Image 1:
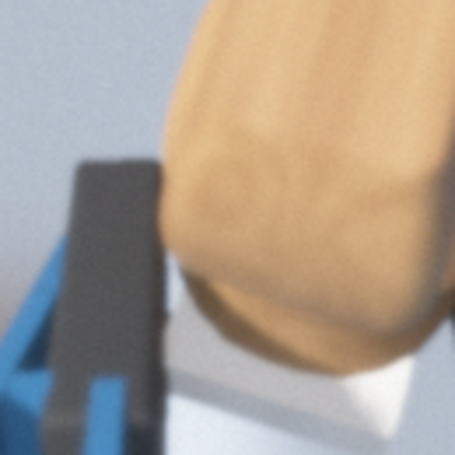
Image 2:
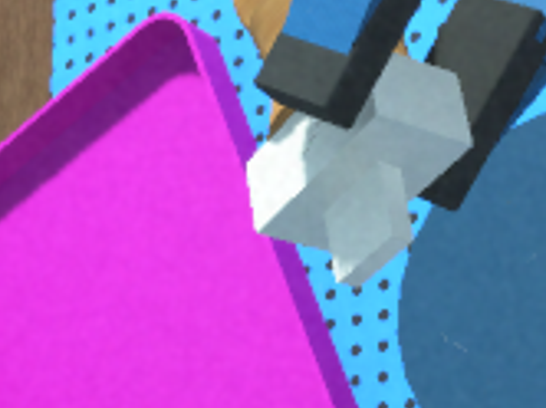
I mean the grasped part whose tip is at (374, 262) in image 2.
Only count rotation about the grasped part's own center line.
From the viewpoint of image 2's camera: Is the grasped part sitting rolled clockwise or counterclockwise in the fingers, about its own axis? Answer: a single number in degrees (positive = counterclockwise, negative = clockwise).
18.9
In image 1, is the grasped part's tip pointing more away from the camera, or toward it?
Away
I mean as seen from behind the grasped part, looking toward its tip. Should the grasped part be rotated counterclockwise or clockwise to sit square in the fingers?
Counterclockwise
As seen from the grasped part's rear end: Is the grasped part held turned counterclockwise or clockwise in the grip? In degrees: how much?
18.9 degrees clockwise
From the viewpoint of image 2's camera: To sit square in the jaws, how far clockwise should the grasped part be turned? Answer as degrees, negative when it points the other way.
18.9
